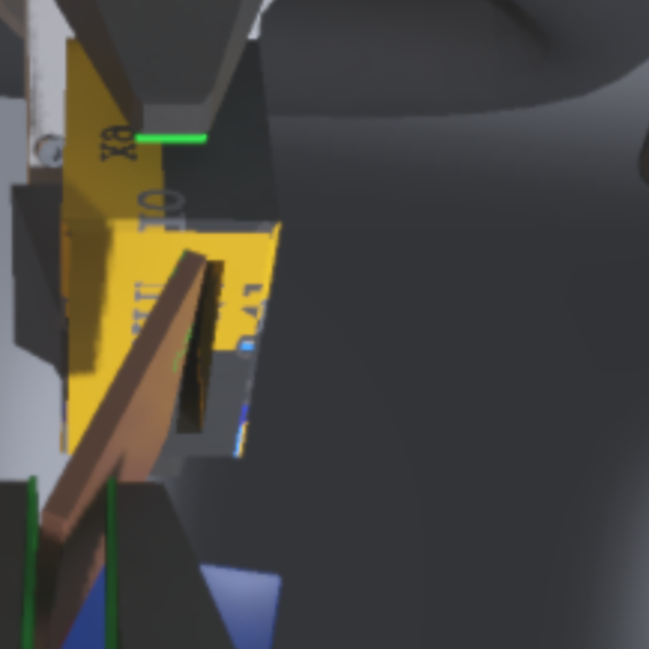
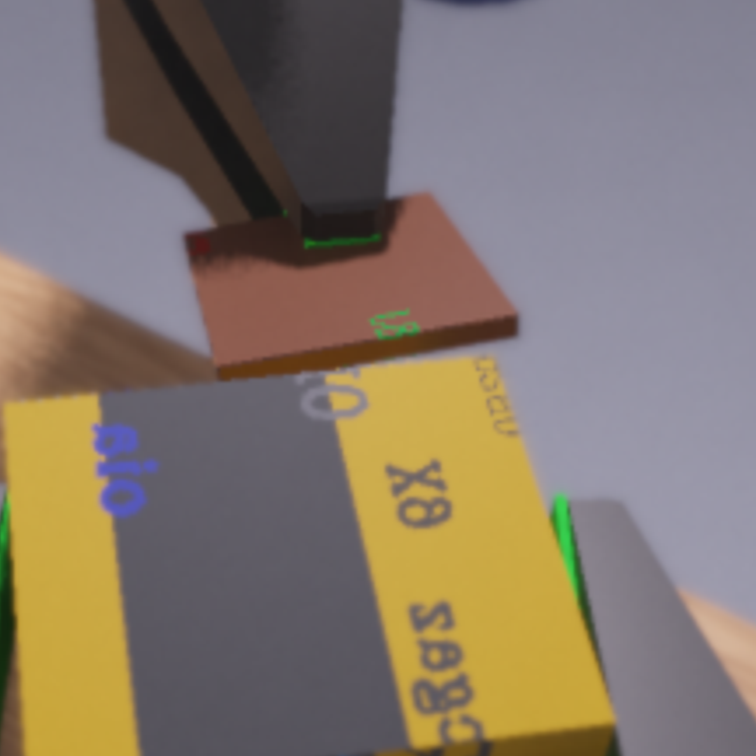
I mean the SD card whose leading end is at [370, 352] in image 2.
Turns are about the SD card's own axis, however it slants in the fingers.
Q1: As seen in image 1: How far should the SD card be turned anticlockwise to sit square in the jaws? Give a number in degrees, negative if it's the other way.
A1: 5

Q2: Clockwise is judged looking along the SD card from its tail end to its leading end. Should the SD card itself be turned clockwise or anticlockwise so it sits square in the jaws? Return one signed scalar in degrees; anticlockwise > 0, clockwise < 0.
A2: 5

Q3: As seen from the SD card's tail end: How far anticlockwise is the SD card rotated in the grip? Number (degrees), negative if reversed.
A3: -5
